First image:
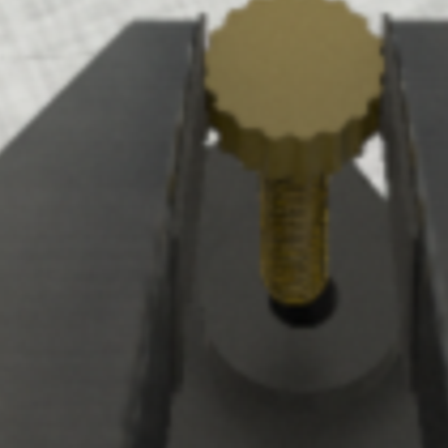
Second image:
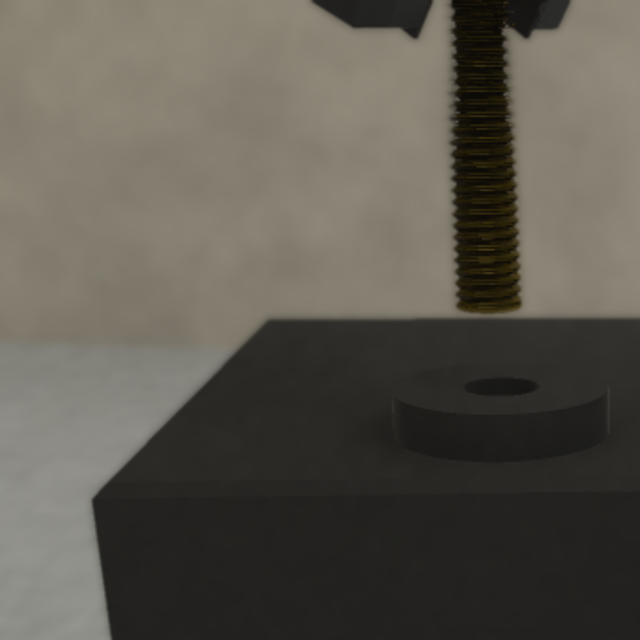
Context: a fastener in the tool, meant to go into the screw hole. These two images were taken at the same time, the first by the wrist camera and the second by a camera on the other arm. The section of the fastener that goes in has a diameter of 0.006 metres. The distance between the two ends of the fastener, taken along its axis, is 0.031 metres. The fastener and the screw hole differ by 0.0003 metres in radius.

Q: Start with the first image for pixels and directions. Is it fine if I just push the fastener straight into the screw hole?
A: Not yet. Move the fastener 0.8 mm right and 1.6 mm away from the camera. Then guide it straight in.
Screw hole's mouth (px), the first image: (303,296)
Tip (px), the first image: (294,274)
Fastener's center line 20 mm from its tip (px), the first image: (294,143)
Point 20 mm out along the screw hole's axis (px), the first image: (303,171)
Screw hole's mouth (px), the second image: (501,386)
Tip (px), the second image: (489,308)
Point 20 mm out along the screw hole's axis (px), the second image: (492,147)
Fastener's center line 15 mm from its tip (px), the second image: (482,126)
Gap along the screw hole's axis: 6.5 mm
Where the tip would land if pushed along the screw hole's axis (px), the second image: (491,382)
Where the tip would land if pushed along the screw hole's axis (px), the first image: (294,312)
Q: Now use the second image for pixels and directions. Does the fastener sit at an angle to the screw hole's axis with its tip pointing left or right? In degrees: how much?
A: 0°
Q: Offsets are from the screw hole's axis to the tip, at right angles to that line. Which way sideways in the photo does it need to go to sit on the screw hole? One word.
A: right
